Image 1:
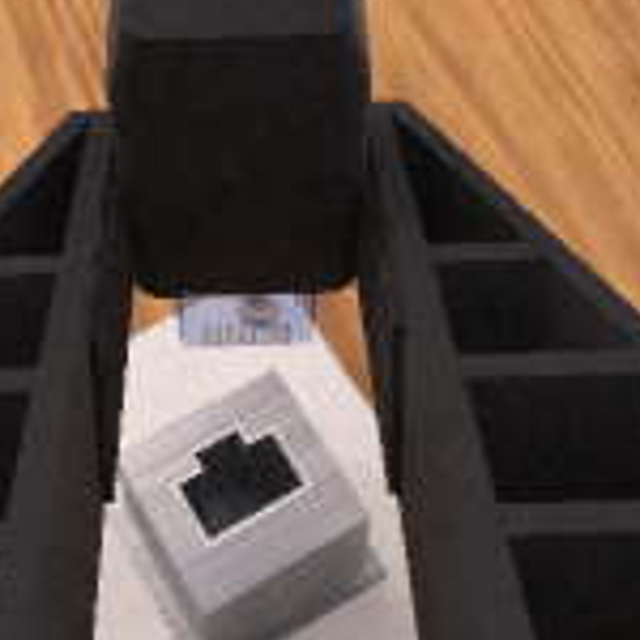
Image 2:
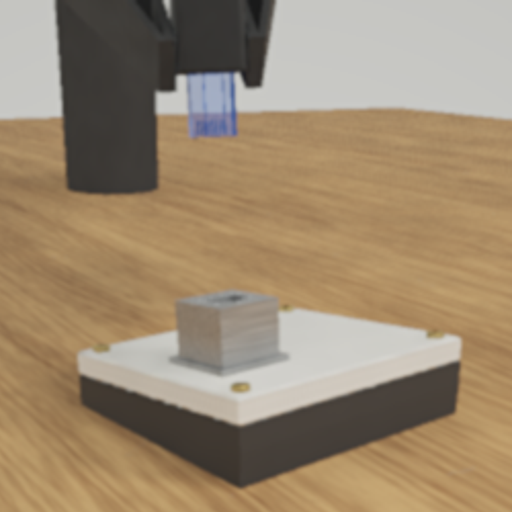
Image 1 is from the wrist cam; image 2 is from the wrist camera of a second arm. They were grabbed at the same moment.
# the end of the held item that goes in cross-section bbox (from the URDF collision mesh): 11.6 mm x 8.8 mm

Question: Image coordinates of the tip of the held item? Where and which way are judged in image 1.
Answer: (246, 313)
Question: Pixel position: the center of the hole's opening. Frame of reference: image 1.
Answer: (241, 485)
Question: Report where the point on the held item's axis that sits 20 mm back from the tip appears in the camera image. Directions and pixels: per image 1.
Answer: (242, 193)
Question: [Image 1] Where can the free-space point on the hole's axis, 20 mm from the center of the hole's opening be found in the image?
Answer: (237, 408)
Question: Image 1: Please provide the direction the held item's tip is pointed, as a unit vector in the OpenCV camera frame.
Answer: [0.02, 0.63, 0.77]
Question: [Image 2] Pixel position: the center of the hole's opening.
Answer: (226, 298)
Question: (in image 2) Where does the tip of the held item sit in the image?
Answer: (213, 136)
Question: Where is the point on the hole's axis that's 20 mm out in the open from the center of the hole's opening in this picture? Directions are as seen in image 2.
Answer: (222, 224)
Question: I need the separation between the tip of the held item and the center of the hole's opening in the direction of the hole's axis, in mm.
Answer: 42.2 mm
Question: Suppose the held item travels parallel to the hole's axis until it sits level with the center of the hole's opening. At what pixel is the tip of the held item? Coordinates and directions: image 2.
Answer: (221, 298)
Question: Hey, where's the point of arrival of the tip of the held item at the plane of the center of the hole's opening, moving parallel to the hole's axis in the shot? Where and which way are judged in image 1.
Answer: (252, 493)
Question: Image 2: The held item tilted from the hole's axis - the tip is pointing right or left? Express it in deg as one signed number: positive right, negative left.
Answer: 0
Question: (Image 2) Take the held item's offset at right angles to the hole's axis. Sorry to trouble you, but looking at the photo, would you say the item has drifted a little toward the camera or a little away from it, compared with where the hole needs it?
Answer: away
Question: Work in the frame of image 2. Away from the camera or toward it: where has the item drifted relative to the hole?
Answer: Away from it
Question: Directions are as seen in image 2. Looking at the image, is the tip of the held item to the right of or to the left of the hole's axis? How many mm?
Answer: left, 1.4 mm
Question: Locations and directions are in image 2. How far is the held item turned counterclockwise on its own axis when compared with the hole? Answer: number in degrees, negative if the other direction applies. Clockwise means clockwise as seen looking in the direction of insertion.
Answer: -29
